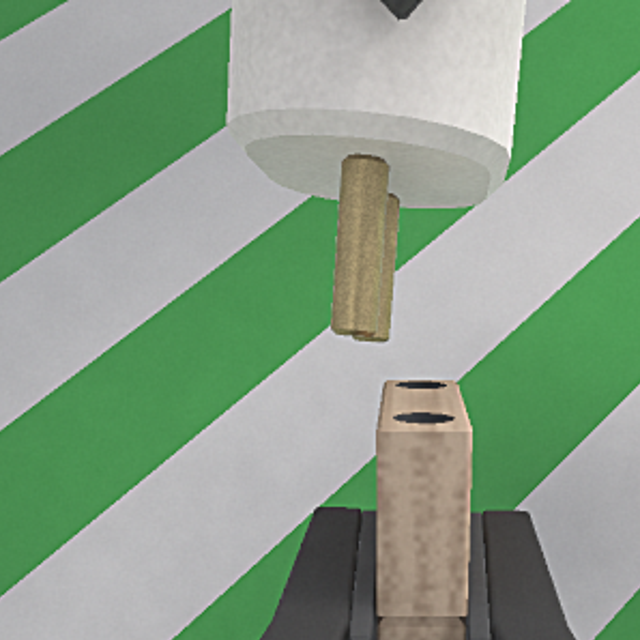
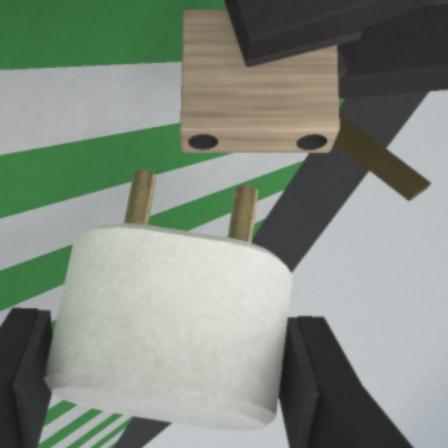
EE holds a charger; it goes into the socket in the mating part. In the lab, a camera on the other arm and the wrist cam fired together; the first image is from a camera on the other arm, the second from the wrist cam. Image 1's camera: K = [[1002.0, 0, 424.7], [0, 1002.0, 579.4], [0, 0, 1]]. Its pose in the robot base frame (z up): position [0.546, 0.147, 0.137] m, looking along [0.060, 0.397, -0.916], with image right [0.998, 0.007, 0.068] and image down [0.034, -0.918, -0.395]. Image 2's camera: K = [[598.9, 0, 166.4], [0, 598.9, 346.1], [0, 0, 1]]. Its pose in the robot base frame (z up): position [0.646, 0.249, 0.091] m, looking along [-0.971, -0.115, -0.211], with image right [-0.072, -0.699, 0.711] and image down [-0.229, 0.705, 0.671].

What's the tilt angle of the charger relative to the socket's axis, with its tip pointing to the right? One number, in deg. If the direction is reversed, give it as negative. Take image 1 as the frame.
-4
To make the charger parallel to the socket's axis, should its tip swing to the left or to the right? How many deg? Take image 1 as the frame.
Right, 4°
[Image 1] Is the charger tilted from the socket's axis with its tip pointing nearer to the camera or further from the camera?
Nearer
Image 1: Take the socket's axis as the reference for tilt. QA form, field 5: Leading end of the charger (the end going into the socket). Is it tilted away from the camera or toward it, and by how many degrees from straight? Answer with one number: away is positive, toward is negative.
-7°
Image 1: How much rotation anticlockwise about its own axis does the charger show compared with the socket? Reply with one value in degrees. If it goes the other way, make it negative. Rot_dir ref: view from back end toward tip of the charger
-3
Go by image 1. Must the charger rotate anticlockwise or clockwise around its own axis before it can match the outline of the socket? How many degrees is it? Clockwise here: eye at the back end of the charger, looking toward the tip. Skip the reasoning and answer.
Anticlockwise, 3°
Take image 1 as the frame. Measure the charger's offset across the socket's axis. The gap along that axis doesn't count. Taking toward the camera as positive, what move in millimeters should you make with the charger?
10.8 mm
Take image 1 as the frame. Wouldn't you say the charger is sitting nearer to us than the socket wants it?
No
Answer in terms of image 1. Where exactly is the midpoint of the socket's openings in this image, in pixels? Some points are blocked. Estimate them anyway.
(422, 400)
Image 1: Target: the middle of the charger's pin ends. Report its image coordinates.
(362, 339)
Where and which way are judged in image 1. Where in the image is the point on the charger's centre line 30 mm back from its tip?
(385, 22)
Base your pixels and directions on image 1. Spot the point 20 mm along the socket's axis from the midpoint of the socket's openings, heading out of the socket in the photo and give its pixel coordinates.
(425, 172)
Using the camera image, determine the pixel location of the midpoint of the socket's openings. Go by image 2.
(257, 142)
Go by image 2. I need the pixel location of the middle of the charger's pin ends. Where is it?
(195, 181)
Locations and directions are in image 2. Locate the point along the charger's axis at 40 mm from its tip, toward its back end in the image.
(160, 391)
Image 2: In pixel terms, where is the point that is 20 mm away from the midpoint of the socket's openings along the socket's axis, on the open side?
(257, 250)
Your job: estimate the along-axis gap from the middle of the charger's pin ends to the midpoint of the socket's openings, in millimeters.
4.5 mm
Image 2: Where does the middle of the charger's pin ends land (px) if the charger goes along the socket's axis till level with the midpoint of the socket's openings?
(196, 159)
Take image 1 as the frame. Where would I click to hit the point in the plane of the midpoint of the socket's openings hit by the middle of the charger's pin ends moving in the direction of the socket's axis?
(362, 382)
